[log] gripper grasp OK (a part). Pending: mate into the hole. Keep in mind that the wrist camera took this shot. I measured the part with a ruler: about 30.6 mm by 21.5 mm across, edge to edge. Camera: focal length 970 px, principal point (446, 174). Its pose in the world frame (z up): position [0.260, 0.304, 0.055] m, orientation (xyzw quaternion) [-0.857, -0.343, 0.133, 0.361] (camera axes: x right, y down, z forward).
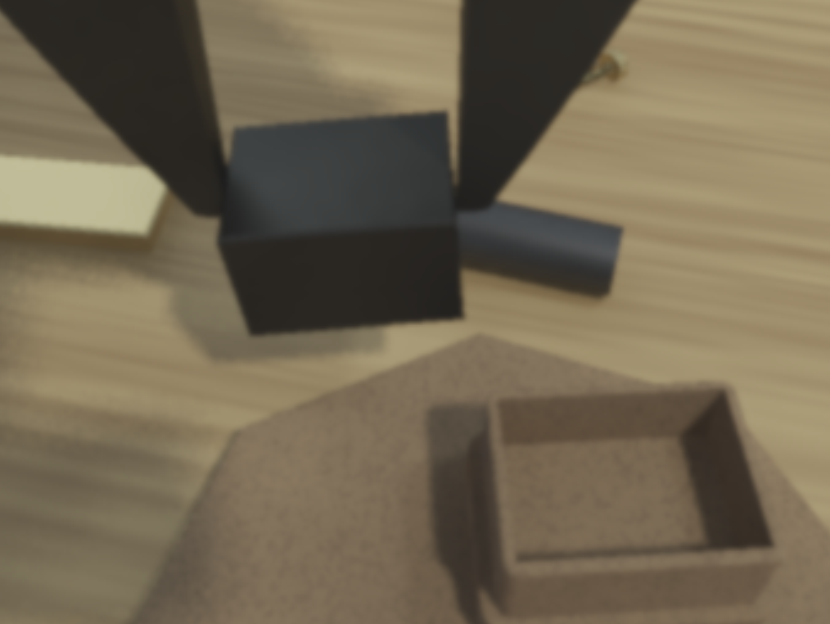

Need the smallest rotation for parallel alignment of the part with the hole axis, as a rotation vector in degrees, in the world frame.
[-4, 3, 0]
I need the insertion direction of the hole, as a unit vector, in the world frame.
[0.00, 0.00, -1.00]
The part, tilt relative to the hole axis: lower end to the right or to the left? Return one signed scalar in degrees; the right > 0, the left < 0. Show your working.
Lower end at (359, 271)
20 mm back along its center line: (339, 178)
If it were straight, that would be at (352, 176)
The difference has a component of 12.1 px to the left
At about 7.38 px/mm, that's 12.1 / 7.38 = 1.6 mm
Its tail end leans asin(1.6 / 20) = 5° that way, so its lower end points to the right
Answer: 5
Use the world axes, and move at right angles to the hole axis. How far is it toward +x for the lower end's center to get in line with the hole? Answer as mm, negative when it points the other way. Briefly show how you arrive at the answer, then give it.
Move to the right ≈ 39.1 mm, along [0.79, 0.61, 0.00]
Move further from the camera ≈ -27.4 mm, along [-0.61, 0.79, 0.00]
x: 39.1 × 0.79 + -27.4 × -0.61 = 47.6 mm
Answer: 47.6
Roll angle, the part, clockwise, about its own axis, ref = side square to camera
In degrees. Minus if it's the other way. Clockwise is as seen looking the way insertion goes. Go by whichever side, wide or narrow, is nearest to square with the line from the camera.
10
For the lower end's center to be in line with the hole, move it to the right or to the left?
right
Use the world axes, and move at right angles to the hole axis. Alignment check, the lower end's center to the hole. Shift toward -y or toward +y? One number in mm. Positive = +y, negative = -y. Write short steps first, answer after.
Move to the right ≈ 39.1 mm, along [0.79, 0.61, 0.00]
Move further from the camera ≈ -27.4 mm, along [-0.61, 0.79, 0.00]
y: 39.1 × 0.61 + -27.4 × 0.79 = 2.2 mm
Answer: 2.2
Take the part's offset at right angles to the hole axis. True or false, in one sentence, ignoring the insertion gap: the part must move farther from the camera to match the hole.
False, it must not move farther from the camera.
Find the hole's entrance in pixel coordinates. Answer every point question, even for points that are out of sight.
(628, 469)
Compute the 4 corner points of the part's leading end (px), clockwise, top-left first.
(266, 227), (454, 212), (461, 319), (254, 336)
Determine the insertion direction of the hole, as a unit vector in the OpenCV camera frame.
[-0.02, 0.71, 0.70]
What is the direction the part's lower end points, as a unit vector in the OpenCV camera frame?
[0.07, 0.70, 0.71]
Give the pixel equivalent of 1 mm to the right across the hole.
7.9
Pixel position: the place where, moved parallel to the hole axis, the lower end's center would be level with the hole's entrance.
(359, 277)
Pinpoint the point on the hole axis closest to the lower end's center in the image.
(629, 463)
